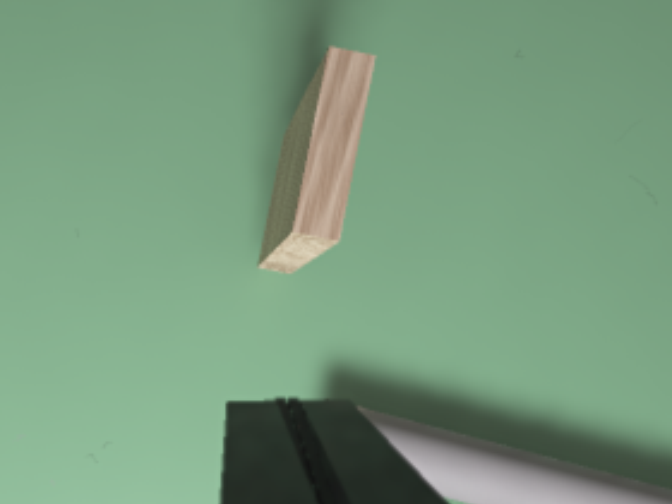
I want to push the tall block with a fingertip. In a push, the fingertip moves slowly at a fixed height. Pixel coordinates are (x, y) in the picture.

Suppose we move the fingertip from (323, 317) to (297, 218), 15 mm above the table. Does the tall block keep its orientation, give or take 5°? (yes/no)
no
